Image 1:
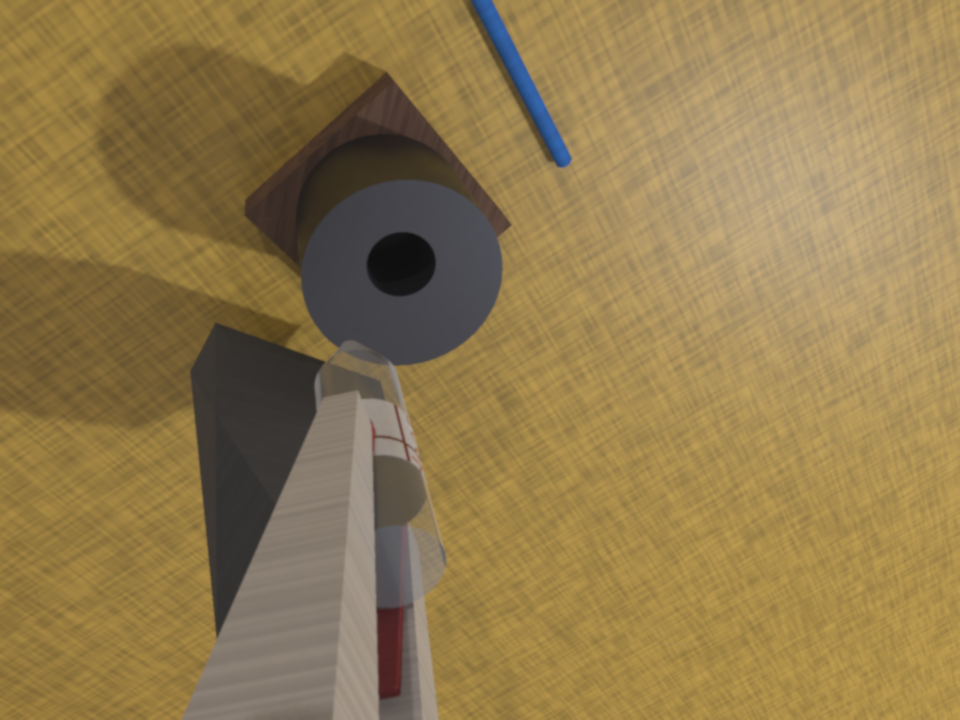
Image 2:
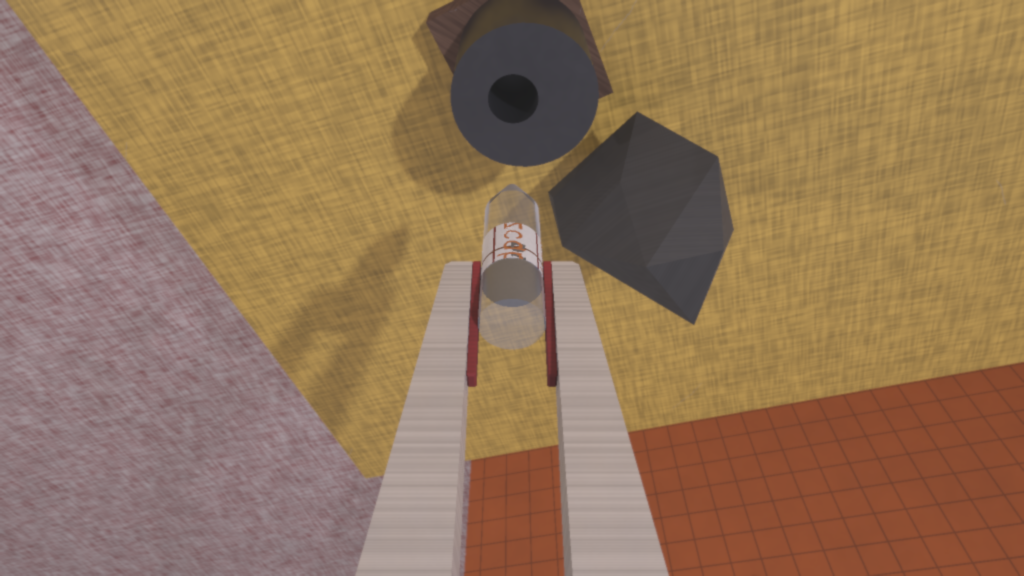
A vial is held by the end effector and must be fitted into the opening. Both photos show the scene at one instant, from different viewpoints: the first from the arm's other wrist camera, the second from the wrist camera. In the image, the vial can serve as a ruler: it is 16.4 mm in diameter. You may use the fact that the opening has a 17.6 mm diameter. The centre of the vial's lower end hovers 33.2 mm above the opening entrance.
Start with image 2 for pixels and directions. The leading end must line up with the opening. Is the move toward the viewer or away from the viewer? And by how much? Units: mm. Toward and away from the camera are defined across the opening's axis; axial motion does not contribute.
Toward, 16.3 mm
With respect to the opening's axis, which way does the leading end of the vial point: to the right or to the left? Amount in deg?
0°
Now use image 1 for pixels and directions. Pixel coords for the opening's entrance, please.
x=401, y=264
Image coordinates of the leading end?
x=350, y=348
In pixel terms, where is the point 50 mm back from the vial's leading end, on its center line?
x=378, y=503
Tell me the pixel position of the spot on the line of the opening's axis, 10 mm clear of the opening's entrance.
x=407, y=281
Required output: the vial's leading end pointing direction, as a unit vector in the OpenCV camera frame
[-0.23, -0.50, 0.83]
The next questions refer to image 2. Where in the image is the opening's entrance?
x=513, y=99
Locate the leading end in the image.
x=512, y=189
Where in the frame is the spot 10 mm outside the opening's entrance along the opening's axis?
x=513, y=111
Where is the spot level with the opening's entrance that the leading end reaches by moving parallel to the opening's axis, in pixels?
x=512, y=143
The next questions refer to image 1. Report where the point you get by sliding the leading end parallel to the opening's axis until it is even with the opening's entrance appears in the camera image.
x=338, y=283
